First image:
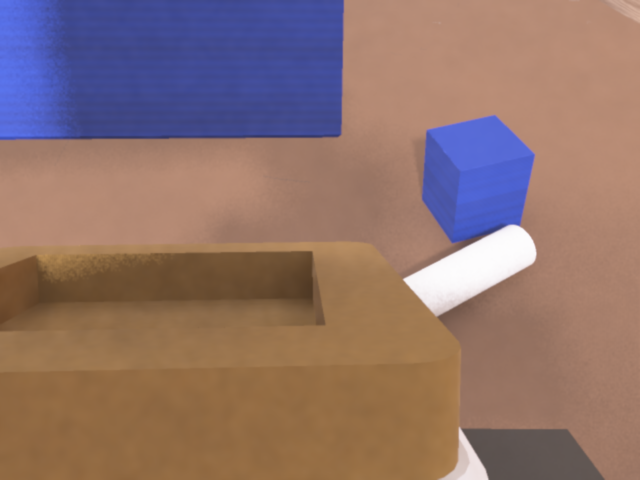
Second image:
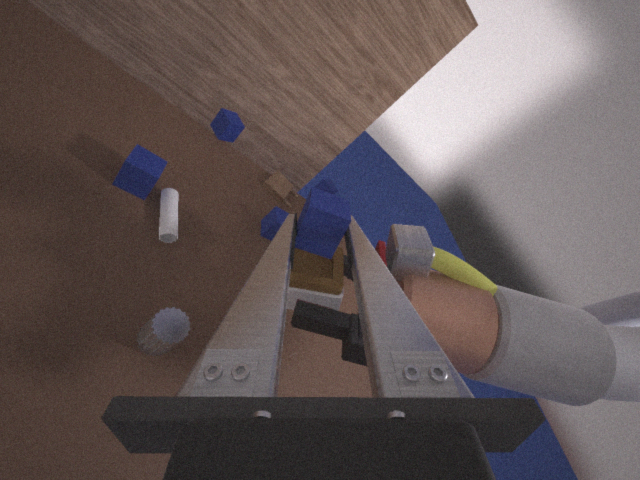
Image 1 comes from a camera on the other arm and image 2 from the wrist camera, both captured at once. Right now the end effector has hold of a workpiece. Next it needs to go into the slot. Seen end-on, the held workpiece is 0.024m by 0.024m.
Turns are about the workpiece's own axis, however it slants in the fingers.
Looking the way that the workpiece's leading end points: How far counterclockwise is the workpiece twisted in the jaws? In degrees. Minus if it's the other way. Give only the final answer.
-2
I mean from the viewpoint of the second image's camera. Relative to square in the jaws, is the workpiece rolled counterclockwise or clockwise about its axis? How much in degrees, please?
clockwise, 2°
